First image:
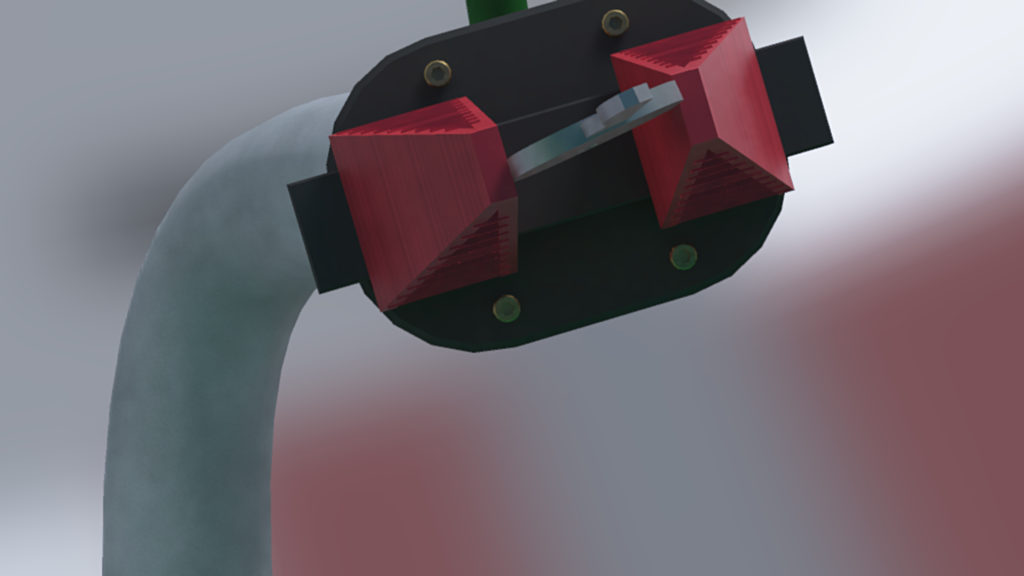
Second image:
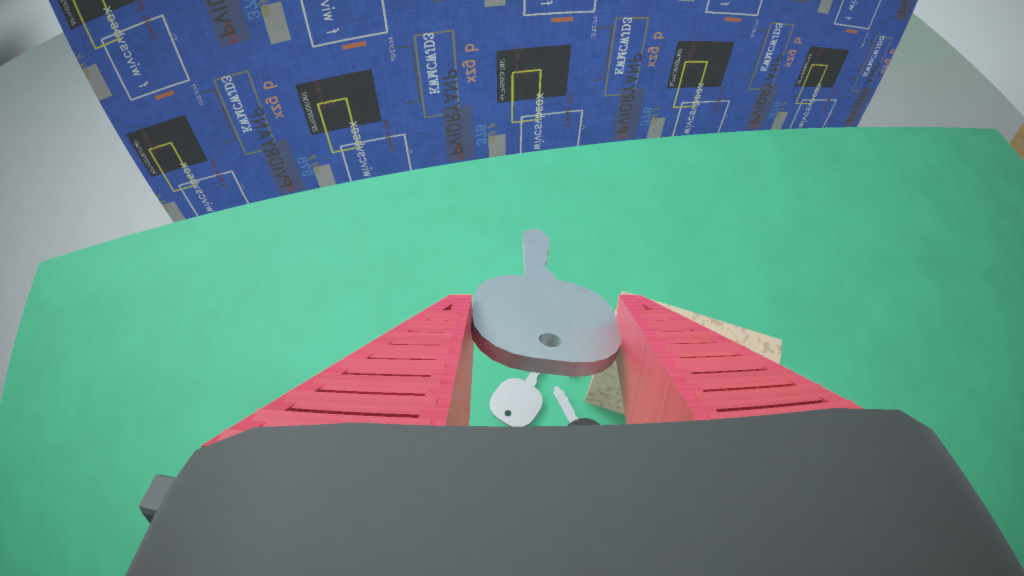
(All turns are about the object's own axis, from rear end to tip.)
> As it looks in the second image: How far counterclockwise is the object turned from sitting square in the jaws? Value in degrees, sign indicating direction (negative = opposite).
-9
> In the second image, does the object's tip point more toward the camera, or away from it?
away
